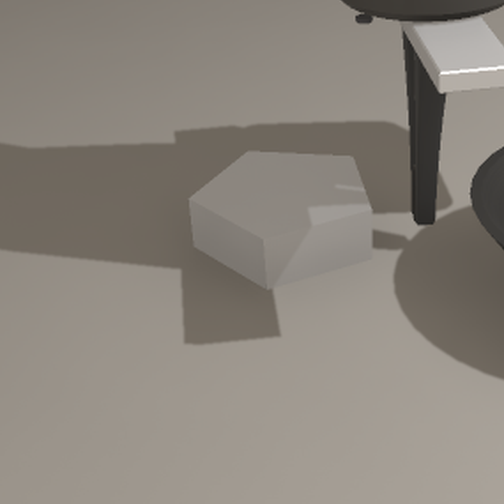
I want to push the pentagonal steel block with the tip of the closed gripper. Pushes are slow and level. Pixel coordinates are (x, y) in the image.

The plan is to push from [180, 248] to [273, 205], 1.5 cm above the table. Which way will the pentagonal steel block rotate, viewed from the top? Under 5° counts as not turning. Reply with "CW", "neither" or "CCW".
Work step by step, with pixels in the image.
In the image, it goes mostly right.
The center of mass is at [286, 213]. Projected to the push's height, it's at [285, 199].
The push's line passes through the center of mass.
Pushing right, through the center of mass, slides it with almost no turn.
Answer: neither
